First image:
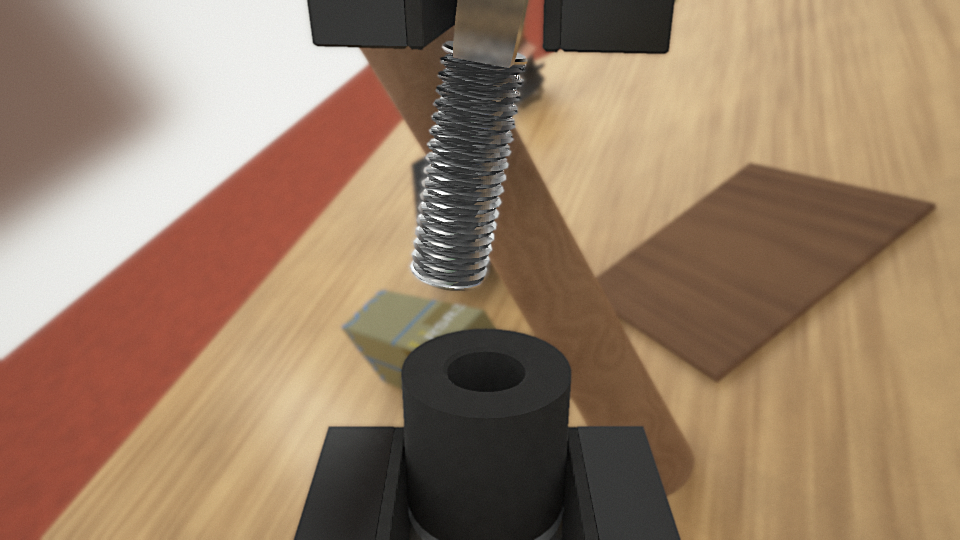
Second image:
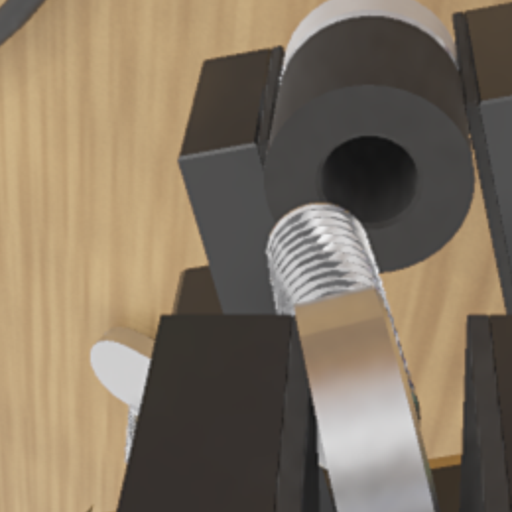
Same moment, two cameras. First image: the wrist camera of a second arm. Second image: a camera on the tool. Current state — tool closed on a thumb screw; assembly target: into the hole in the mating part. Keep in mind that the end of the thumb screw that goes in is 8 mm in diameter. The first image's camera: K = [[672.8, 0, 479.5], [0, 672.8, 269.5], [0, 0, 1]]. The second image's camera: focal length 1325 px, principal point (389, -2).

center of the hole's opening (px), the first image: (486, 368)
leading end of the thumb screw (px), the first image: (447, 274)
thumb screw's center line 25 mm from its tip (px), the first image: (491, 17)
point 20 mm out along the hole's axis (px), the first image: (486, 187)
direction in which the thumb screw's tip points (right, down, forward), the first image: [-0.17, 0.89, 0.42]
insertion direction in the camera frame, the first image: [0.00, 0.92, 0.39]
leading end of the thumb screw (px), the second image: (316, 245)
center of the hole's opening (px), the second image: (369, 182)
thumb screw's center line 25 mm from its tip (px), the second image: (368, 454)
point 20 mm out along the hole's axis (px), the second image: (366, 312)
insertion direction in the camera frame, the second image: [0.00, -0.34, 0.94]
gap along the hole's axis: 10.6 mm
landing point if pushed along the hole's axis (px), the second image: (322, 181)
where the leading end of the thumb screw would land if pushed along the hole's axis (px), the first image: (449, 364)
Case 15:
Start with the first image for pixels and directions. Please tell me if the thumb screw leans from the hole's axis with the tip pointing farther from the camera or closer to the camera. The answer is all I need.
farther
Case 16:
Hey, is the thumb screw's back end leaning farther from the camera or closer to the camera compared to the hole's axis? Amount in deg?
closer, 2.6°
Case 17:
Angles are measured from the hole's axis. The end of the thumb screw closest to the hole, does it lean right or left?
It leans left.
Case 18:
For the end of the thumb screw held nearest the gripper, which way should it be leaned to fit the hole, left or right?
left
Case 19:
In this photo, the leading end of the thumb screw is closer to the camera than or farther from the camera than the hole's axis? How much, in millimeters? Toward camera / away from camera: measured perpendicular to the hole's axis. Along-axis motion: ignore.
farther, 0.9 mm
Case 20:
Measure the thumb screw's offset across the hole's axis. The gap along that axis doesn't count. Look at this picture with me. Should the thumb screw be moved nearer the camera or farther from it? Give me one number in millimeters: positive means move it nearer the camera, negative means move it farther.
+0.9 mm
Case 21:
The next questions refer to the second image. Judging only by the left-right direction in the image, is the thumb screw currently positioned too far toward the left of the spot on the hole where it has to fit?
Yes
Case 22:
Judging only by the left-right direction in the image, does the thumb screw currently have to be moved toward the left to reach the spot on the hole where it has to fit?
No
